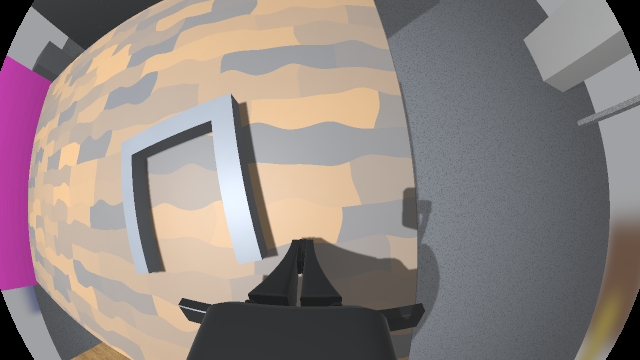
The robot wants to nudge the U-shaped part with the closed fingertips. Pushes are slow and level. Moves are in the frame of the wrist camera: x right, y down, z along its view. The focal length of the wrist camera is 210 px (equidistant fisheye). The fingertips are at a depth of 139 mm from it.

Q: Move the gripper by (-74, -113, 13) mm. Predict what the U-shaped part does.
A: It slides, and turns counterclockwise by about 10° (seen from above).

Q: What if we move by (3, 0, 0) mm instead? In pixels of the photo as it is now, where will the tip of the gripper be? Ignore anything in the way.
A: (307, 245)
